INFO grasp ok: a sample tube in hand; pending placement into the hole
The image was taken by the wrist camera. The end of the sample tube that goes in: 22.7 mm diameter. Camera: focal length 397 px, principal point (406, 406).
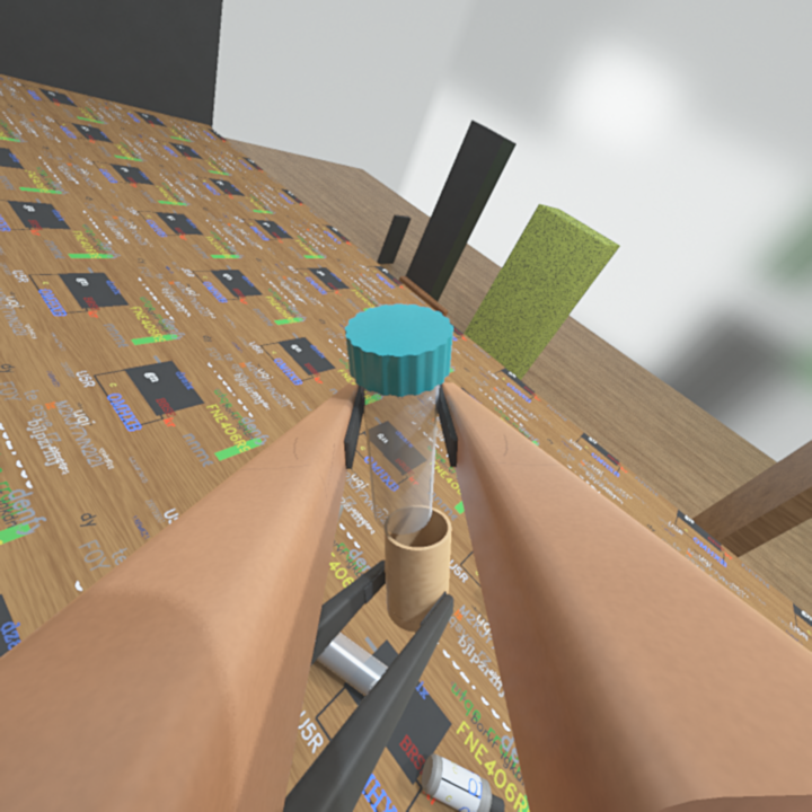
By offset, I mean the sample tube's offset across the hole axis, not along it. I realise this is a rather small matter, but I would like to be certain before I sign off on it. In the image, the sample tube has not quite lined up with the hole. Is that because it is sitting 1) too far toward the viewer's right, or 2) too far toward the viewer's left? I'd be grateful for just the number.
2

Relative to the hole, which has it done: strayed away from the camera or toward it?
away

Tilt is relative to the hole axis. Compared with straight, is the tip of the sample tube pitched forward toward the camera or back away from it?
The tip is pitched back away from the camera.

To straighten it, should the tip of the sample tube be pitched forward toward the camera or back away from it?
The tip should be pitched forward toward the camera.

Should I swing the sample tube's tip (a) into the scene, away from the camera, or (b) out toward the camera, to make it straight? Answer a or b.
b
